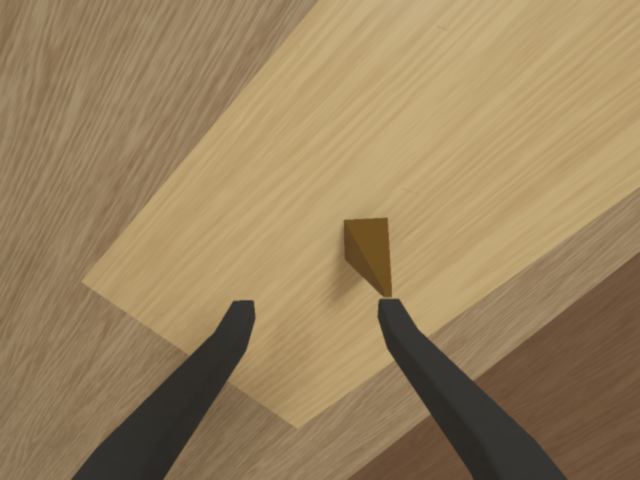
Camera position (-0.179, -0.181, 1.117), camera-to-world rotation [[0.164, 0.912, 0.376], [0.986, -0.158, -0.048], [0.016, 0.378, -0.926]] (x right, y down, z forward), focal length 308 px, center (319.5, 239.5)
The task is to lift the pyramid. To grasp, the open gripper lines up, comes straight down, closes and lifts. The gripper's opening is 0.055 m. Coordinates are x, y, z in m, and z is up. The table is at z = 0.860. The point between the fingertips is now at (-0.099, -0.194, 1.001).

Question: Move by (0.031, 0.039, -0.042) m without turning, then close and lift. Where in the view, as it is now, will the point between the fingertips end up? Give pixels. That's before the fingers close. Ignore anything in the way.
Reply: (387, 301)

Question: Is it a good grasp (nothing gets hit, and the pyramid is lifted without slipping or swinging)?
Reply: No

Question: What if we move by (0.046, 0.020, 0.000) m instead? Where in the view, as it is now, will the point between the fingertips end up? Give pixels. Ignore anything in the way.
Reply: (370, 379)

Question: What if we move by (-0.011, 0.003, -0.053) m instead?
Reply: (318, 241)

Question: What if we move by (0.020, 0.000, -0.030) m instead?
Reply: (322, 308)

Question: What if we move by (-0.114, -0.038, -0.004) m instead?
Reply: (143, 31)

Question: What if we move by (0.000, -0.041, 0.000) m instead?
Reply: (226, 322)

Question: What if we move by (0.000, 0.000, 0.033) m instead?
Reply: (317, 364)

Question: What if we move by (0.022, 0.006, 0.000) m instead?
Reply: (337, 346)

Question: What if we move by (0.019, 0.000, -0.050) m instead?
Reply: (321, 287)
